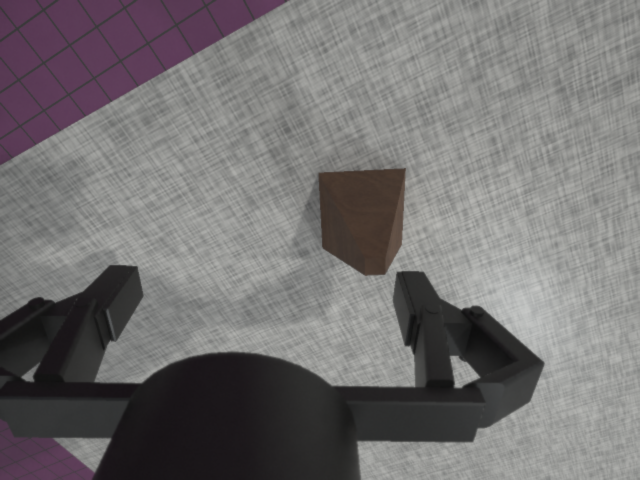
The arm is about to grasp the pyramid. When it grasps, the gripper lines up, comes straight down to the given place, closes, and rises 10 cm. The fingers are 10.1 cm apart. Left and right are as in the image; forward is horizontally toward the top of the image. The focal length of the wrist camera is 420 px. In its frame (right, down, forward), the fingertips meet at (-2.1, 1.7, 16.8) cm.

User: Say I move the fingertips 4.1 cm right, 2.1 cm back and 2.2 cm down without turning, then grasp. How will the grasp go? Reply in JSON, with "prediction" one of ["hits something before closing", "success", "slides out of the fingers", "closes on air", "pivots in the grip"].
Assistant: {"prediction": "closes on air"}

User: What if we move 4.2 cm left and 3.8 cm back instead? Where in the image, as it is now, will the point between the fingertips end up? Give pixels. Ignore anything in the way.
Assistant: (177, 354)

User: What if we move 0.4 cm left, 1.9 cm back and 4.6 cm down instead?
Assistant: (272, 263)

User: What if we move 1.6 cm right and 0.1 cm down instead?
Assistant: (309, 282)

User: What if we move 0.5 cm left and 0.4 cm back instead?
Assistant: (256, 290)

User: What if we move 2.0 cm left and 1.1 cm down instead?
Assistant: (223, 268)

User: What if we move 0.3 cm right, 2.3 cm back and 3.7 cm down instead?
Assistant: (285, 278)

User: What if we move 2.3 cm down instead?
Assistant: (273, 254)
